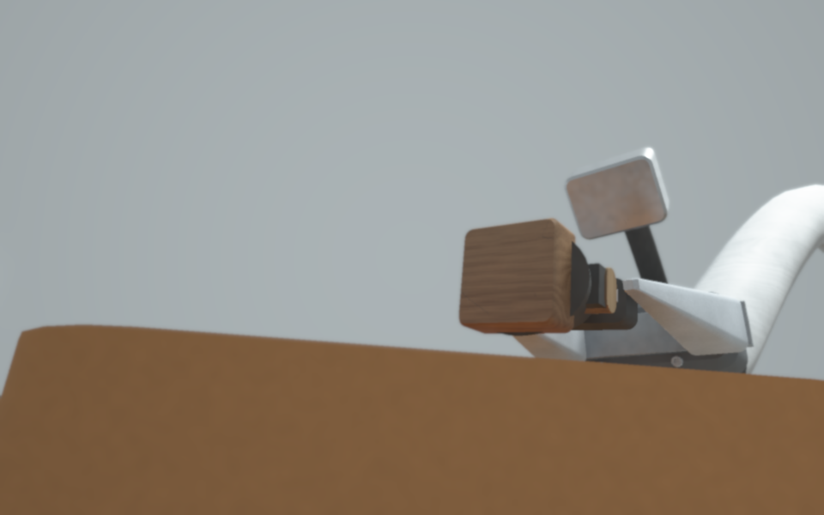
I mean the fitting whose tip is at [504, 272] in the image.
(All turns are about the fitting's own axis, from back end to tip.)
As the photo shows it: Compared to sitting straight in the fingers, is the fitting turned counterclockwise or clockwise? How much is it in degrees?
clockwise, 6°
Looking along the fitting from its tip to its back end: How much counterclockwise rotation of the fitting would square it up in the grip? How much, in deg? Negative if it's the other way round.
+6
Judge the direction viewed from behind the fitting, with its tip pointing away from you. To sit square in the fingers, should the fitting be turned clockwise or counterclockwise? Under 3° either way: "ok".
clockwise
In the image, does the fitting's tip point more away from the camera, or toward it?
toward
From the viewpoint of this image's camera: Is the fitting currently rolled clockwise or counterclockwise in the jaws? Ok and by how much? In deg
clockwise, 6°
